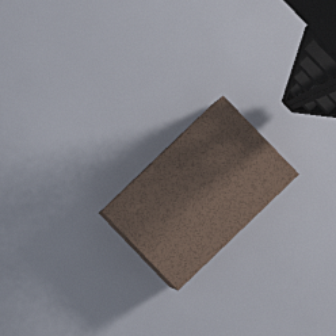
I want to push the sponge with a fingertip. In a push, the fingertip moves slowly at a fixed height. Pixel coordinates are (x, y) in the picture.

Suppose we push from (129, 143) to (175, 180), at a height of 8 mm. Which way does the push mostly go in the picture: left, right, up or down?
right

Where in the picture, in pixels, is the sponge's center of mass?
(195, 194)

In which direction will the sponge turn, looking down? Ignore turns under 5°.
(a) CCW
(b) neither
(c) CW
b
